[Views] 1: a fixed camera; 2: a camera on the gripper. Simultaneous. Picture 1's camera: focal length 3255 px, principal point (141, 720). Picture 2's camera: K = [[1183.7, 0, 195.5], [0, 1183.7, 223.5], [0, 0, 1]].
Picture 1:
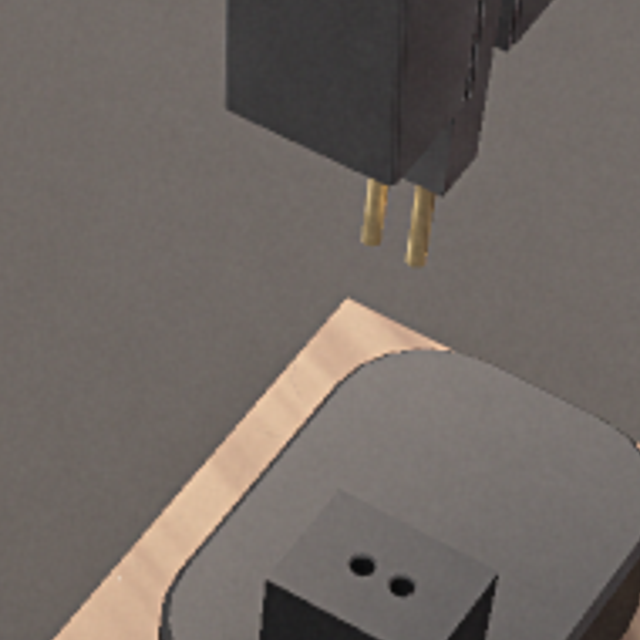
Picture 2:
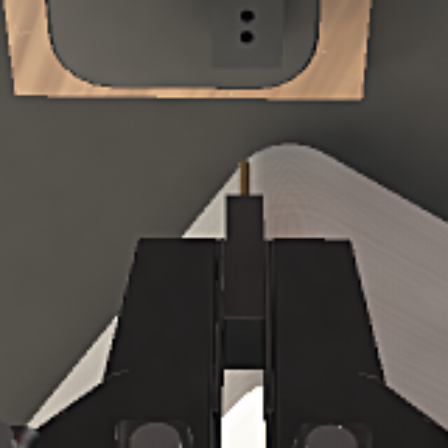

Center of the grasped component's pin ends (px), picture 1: (393, 249)
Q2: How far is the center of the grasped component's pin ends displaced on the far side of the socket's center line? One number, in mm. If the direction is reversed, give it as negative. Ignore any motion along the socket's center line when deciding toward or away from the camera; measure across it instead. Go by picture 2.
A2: 2.8
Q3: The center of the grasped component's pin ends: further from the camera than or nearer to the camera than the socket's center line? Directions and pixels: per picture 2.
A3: Further
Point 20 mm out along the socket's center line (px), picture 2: (246, 99)
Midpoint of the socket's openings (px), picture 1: (382, 575)
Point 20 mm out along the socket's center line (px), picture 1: (408, 401)
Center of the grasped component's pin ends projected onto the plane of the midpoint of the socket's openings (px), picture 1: (351, 557)
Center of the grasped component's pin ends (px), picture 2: (244, 175)
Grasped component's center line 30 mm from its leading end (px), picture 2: (243, 339)
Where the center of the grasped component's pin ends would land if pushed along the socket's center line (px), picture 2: (245, 43)
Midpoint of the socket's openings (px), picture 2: (247, 27)
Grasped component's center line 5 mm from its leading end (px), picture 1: (400, 197)
